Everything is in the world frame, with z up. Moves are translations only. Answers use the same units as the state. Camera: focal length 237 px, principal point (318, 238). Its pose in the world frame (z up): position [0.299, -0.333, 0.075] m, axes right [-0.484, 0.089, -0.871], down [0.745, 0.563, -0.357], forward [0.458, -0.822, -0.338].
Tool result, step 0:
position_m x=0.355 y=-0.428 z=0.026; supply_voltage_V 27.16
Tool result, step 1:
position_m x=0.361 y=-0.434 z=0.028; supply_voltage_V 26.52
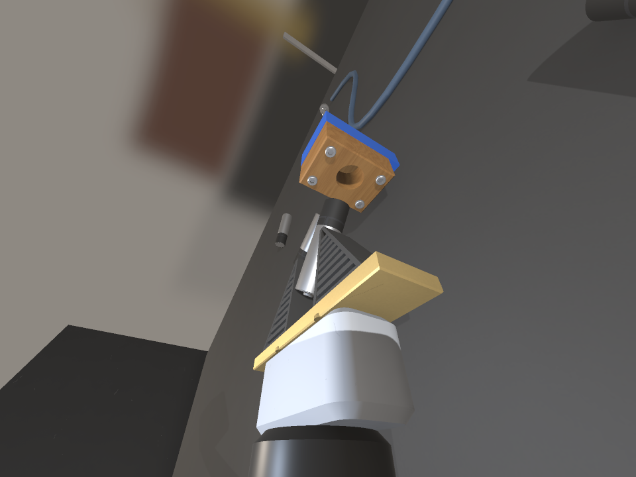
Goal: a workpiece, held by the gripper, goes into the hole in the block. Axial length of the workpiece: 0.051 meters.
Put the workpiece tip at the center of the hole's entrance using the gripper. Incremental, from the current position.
x=-0.015 y=-0.005 z=0.000

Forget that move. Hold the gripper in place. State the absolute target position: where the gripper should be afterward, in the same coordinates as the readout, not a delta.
x=0.361 y=-0.434 z=0.028
